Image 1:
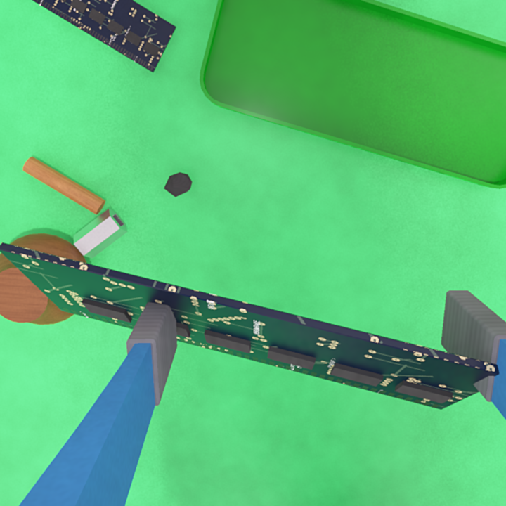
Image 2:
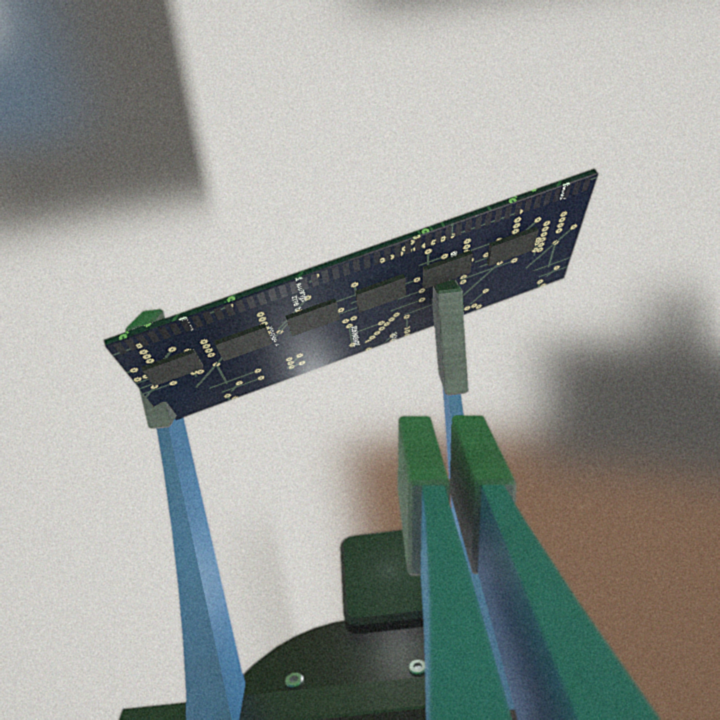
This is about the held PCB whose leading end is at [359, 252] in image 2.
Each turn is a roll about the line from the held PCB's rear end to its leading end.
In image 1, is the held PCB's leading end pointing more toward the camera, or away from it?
Away

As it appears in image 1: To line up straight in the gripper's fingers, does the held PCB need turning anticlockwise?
Yes

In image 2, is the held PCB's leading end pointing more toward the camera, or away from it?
Toward
